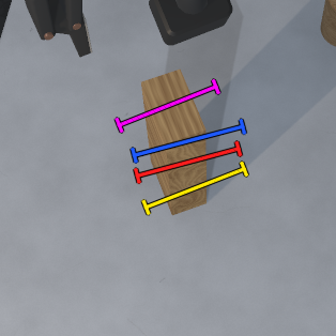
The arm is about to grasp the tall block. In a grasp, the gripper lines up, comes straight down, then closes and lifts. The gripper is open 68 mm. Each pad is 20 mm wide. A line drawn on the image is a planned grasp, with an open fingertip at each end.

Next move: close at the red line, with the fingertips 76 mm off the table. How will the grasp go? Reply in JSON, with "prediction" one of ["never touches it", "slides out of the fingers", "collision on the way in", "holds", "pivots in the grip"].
{"prediction": "holds"}
